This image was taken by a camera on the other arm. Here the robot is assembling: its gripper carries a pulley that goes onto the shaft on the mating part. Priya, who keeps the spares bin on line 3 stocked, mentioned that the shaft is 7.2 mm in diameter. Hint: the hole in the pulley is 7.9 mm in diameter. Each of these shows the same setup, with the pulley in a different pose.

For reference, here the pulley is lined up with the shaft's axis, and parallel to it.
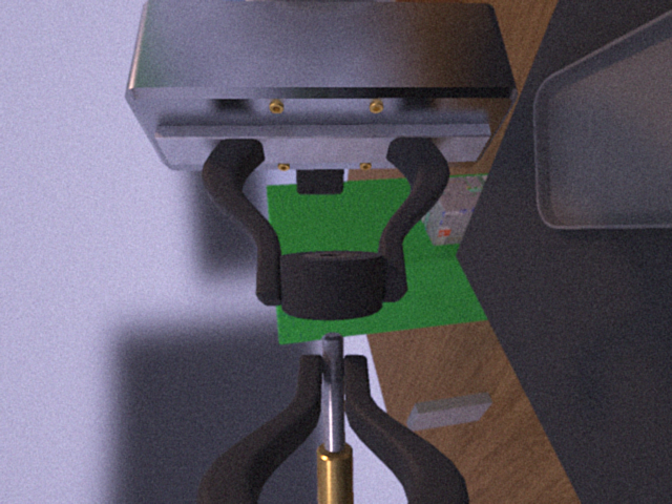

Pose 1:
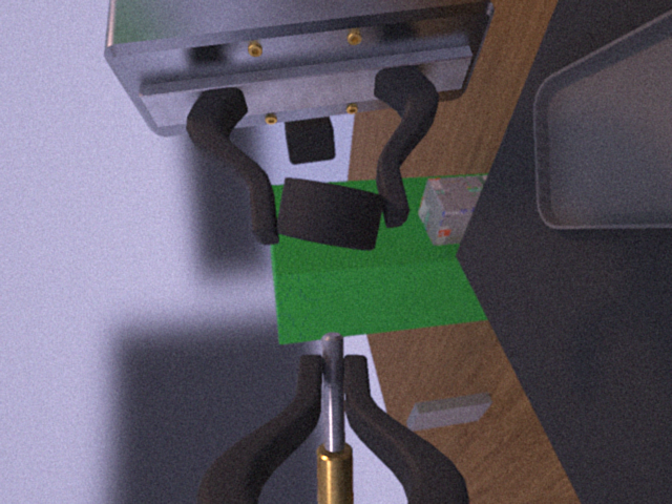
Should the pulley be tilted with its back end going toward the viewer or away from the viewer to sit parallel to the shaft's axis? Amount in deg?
0.1 deg toward

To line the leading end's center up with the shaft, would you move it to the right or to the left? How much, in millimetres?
1.9 mm right

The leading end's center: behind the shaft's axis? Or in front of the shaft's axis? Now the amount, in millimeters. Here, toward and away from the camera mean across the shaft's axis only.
2.2 mm behind

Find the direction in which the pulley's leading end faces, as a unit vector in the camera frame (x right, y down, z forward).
[-0.18, 0.98, 0.08]

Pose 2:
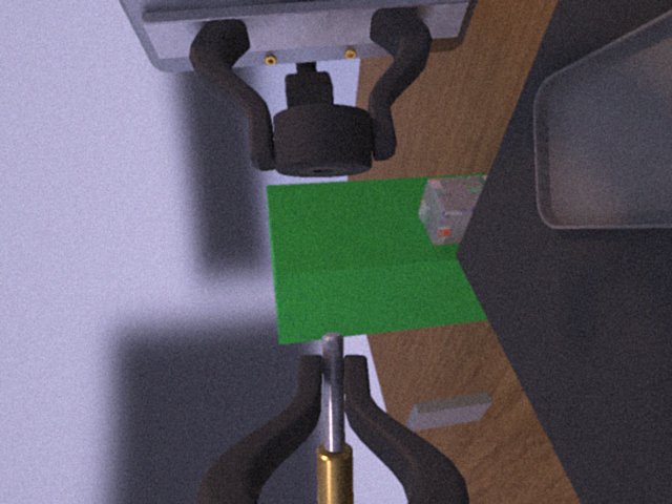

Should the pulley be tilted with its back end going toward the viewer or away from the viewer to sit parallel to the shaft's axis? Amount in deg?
2.8 deg toward

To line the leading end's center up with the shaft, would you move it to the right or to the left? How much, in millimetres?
1.9 mm right

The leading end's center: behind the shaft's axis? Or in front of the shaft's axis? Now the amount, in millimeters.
9.4 mm behind

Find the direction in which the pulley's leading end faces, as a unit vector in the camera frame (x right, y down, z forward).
[0.03, 1.00, 0.04]

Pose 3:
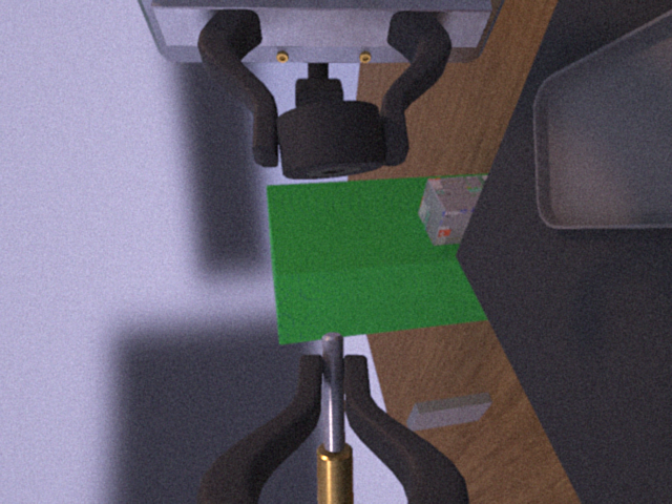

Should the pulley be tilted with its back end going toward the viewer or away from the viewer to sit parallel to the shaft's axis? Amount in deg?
1.9 deg toward

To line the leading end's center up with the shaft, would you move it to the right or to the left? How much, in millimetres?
1.4 mm left

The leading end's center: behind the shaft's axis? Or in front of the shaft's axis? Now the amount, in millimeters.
1.9 mm behind

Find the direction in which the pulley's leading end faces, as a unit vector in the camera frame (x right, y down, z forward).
[0.11, 0.99, 0.06]

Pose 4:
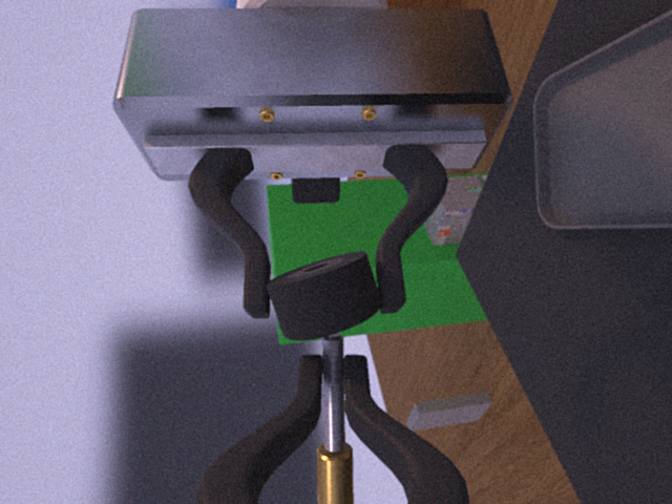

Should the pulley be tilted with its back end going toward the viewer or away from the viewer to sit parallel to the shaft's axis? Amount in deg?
0.8 deg away

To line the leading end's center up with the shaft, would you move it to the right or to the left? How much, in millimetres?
0.2 mm left

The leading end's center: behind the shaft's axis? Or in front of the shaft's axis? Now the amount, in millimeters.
4.0 mm in front

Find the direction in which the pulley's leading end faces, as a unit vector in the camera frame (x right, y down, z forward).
[0.30, 0.95, 0.10]

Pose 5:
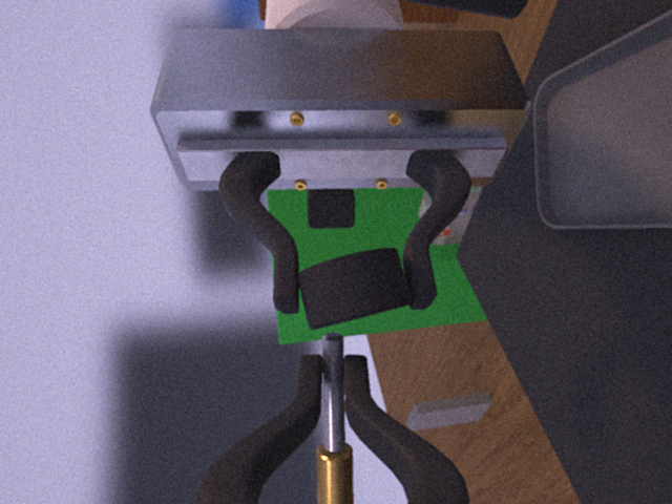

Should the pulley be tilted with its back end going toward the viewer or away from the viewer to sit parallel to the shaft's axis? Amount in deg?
15.4 deg toward

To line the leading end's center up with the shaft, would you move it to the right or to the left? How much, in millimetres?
9.2 mm left

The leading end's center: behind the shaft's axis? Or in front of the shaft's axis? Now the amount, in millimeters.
6.9 mm in front

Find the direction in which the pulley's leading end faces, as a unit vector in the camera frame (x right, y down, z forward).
[0.25, 0.95, -0.18]

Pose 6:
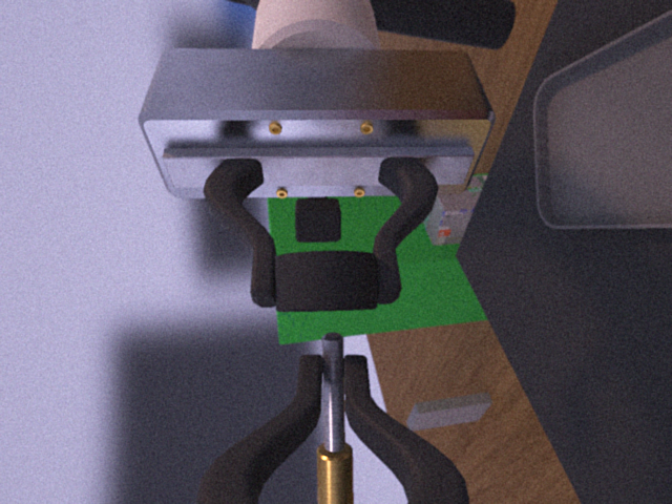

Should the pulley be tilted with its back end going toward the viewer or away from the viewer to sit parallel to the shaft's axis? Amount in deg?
12.3 deg toward

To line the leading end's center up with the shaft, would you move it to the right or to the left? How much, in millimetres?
1.8 mm right

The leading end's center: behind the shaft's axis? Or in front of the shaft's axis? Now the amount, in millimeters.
1.0 mm in front

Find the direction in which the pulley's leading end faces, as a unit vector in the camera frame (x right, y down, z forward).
[0.03, 0.99, -0.12]

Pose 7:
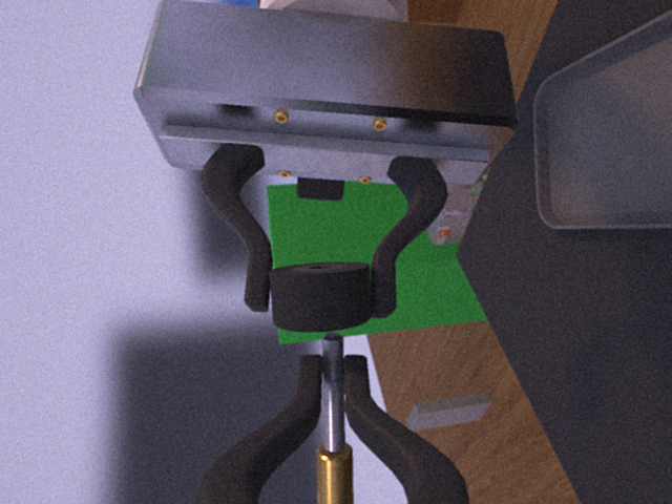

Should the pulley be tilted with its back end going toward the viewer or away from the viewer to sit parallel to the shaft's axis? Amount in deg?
1.0 deg toward

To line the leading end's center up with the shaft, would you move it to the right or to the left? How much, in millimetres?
3.1 mm right

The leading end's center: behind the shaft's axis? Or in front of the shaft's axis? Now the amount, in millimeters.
1.9 mm behind

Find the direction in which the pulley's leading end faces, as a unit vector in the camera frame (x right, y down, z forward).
[0.06, 1.00, 0.07]
